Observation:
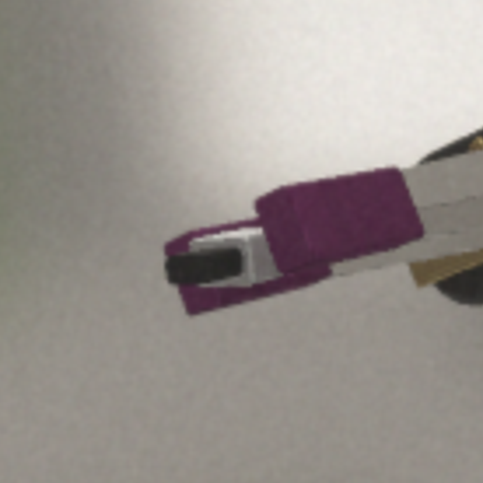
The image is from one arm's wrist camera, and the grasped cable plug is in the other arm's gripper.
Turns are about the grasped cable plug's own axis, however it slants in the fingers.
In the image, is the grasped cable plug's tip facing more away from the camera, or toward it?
Toward

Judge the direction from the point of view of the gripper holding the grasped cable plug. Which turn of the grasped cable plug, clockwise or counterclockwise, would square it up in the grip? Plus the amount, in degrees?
Clockwise, 16 degrees

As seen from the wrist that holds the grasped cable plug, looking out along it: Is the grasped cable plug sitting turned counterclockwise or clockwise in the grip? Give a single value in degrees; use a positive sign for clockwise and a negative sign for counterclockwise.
-16
